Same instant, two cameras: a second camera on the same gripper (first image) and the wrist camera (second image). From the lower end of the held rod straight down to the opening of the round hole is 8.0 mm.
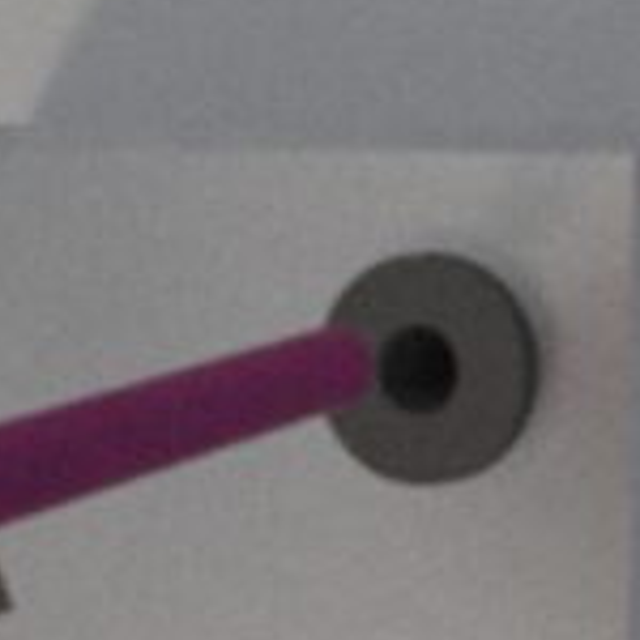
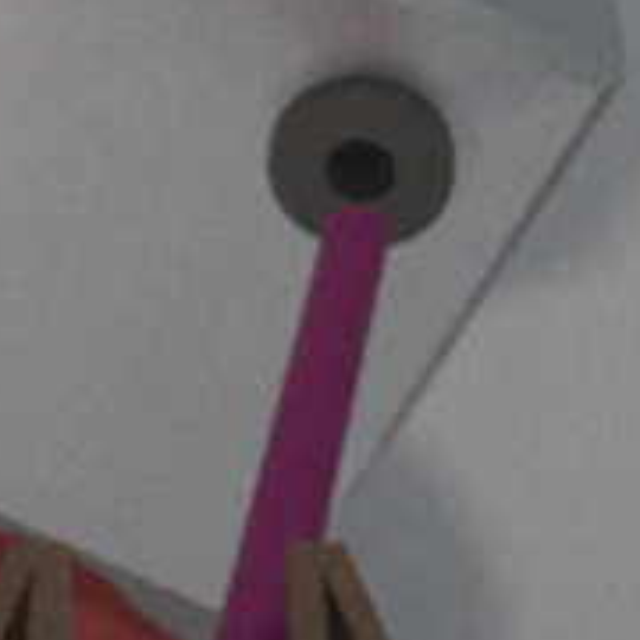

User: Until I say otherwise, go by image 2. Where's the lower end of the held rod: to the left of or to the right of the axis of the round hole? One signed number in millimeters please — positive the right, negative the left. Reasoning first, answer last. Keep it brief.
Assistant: Tip at (357, 232), round hole at (360, 171)
Gap along the axis ≈ 8.0 mm
Pushed straight in, it lands at (361, 160)
Its miss has a component of 0.1 px to the right
Scale that way ≈ 15.59 px/mm
Offset = 0.1 / 15.59 = 0.0 mm
Answer: 0.0
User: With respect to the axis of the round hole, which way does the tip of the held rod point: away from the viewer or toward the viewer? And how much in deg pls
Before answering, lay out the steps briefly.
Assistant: If it were straight, the held rod would be seen about 34° from end-on
It's seen about 39° from end-on
Its rear end leans 39 - 34 = 5° away from the viewer, so its tip points toward the viewer
Answer: toward, 5°
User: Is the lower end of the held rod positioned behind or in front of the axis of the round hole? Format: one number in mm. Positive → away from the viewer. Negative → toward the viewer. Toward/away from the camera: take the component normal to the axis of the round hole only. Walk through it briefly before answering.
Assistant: Image 2: tip at (357, 232), round hole at (360, 171)
Image 1: tip at (337, 365), round hole at (418, 370)
Let g be the gap along the axis, d the offset away from image 2's camera, and s the offset to the right in image 2
s ≈ 0.0 mm
In image 2 it looks 3.7 mm out along the axis: 0.54 g + 0.84 d = 3.7
In image 1 it looks -0.7 mm across the axis (down is positive): 0.97 d - 0.25 s = -0.7
Solving: g = 8.0 mm, d = -0.7 mm
Answer: -0.7
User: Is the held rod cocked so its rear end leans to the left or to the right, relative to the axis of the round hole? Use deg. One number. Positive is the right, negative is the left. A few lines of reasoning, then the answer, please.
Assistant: Tip at (357, 232)
30 mm back along its center line: (263, 617)
If it were straight, that would be at (337, 590)
The difference has a component of 73.0 px to the left
At about 20.81 px/mm, that's 73.0 / 20.81 = 3.5 mm
Its rear end leans asin(3.5 / 30) = 7° that way, so its tip points to the right
Answer: -7
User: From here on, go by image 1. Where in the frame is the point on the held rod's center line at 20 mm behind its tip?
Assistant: (73, 450)
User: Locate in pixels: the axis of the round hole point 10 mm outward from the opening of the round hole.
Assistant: (322, 383)
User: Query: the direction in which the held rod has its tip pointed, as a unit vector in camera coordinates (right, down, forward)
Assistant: [0.42, -0.11, 0.90]
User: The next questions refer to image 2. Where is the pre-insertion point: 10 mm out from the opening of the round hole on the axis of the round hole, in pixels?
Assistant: (355, 261)
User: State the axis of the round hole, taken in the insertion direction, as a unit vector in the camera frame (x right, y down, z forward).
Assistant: [0.11, -0.37, 0.92]
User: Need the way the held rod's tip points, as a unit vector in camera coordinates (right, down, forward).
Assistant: [0.23, -0.44, 0.87]
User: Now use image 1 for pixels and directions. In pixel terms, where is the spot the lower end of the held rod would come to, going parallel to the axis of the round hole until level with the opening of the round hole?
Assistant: (413, 356)
